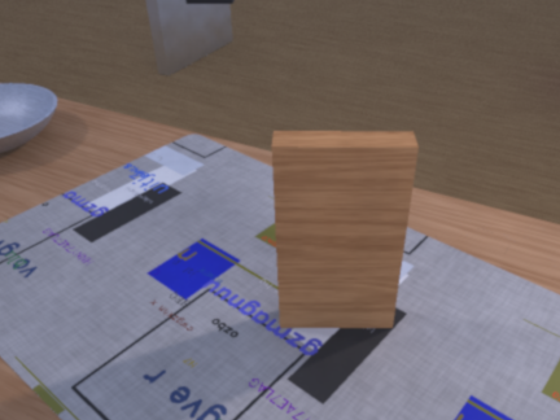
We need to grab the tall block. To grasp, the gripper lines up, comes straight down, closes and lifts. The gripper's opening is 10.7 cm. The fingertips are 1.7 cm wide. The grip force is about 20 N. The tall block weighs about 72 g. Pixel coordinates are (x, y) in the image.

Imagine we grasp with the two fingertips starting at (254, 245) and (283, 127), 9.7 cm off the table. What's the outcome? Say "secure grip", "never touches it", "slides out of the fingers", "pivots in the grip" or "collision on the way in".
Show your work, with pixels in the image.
Way in: clear.
The fingers overlap it by 2.3 cm from their tips.
Width at the pads: 1.5 cm
Once gripped, the pads press on it head-on.
Weight: about 72 g
Center of mass: (339, 240), 3.1 cm horizontally from the middle of where it's gripped
The pads can hold that.
Answer: secure grip
